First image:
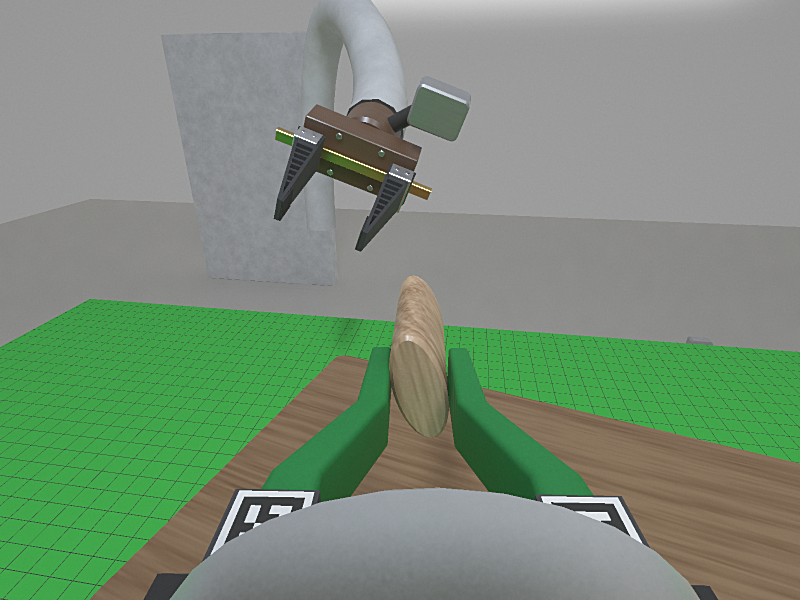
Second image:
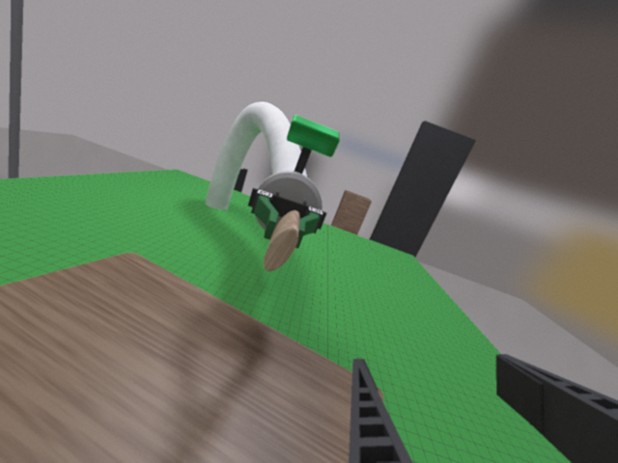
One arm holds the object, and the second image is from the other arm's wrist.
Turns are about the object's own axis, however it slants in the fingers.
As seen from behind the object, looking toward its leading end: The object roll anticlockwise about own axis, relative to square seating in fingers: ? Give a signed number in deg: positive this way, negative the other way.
14

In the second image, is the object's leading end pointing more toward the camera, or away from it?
Toward
